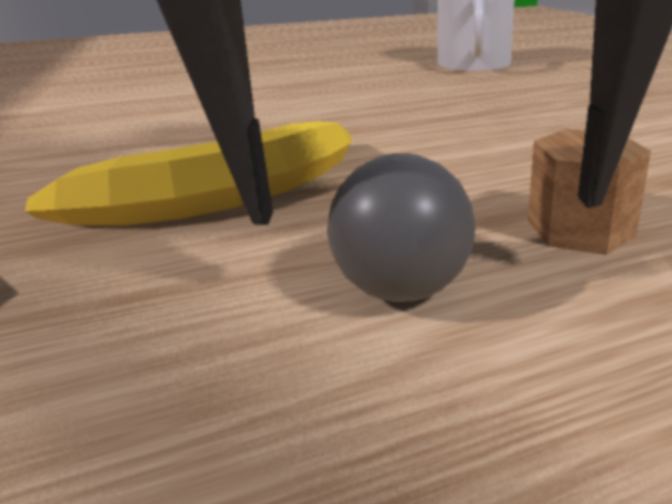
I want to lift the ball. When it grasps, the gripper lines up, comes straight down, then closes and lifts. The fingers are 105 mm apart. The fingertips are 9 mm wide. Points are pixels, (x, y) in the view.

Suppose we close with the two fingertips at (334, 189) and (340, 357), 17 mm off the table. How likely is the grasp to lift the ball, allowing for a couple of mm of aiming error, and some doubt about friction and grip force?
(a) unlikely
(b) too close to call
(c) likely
a
